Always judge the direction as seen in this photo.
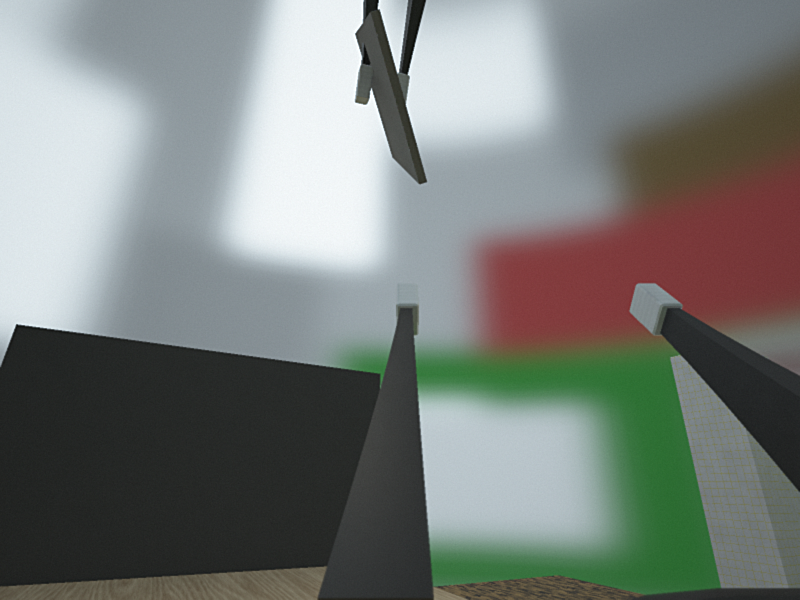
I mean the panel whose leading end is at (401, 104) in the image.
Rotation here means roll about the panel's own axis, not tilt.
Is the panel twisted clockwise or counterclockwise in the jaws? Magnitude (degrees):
counterclockwise, 29°
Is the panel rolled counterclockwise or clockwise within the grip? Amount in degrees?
counterclockwise, 29°
